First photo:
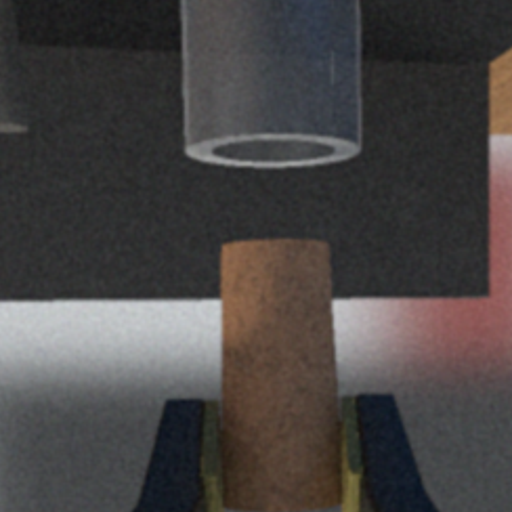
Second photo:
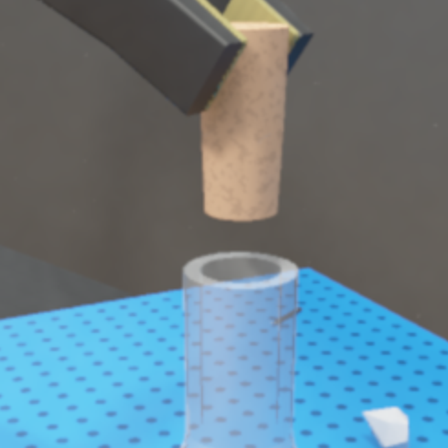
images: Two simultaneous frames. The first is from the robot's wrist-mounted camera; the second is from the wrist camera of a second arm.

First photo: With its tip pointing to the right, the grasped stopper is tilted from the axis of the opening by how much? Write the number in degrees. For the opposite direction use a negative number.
-1

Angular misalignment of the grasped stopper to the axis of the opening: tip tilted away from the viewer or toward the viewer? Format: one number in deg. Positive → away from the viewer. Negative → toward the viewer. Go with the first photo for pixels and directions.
0
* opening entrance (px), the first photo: [273, 151]
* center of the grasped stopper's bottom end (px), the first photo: [275, 245]
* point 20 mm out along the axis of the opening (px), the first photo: [276, 302]
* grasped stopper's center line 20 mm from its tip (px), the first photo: [279, 393]
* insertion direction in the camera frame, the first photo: [-0.02, -1.00, -0.09]
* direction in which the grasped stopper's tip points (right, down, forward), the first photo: [-0.03, -1.00, -0.09]
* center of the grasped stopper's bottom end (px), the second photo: [241, 210]
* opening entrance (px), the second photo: [240, 269]
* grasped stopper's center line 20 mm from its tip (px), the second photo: [242, 108]
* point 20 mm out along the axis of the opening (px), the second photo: [241, 172]
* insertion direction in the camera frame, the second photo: [0.00, 0.92, 0.39]
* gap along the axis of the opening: 12 mm
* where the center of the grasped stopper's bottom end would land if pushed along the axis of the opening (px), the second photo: [240, 269]
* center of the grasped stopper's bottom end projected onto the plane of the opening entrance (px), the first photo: [273, 151]
